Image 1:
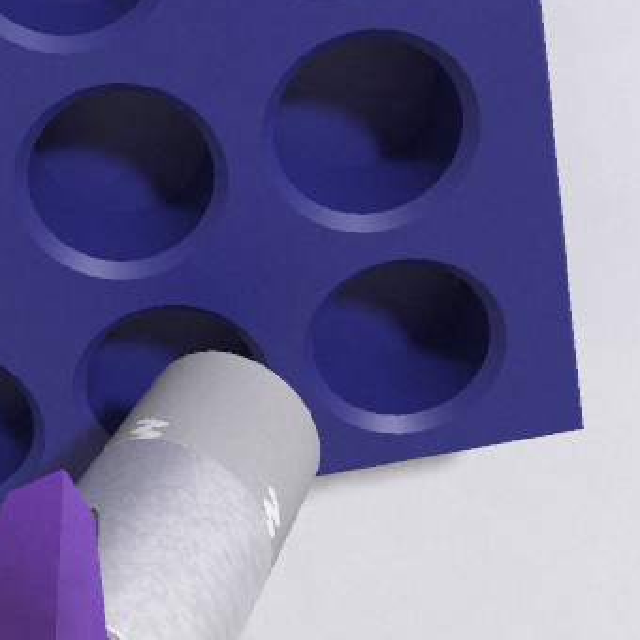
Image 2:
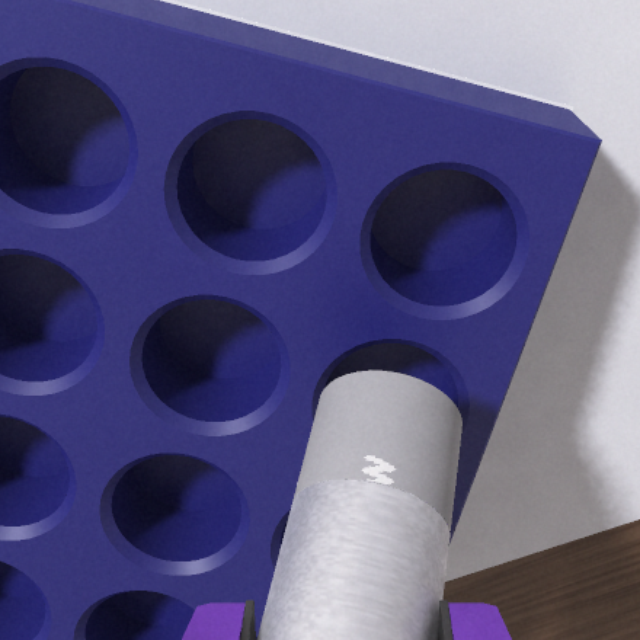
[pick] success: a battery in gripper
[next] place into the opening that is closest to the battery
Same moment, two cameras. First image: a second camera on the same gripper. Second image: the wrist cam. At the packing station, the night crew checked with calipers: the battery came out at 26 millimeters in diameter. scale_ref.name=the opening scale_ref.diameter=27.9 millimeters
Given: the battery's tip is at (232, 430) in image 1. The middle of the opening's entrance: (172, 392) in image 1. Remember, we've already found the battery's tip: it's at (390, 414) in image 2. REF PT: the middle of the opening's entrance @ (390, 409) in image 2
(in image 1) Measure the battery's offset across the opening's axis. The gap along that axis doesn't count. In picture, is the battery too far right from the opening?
Yes
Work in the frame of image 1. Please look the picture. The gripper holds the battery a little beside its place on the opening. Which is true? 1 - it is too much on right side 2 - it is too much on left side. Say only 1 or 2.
1
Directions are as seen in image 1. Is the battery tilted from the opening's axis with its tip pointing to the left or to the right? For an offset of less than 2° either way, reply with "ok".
right
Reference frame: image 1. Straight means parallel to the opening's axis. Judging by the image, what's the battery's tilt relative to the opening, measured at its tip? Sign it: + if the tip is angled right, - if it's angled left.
25°
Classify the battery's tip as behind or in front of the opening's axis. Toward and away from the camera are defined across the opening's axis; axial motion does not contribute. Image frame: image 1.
in front
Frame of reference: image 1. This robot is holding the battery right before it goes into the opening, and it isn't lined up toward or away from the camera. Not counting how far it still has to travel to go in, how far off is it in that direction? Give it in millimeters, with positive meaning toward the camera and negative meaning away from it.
+4.4 mm
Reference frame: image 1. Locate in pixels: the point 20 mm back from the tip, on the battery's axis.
(178, 519)
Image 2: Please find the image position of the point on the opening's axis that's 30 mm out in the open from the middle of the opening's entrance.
(398, 506)
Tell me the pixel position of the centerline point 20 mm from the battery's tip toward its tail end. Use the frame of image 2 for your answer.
(371, 516)
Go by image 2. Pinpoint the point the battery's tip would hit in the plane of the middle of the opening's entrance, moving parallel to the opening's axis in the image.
(386, 367)
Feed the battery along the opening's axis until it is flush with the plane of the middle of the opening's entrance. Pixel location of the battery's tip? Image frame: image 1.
(223, 363)
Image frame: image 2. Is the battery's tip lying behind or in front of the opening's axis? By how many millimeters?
9.6 mm in front
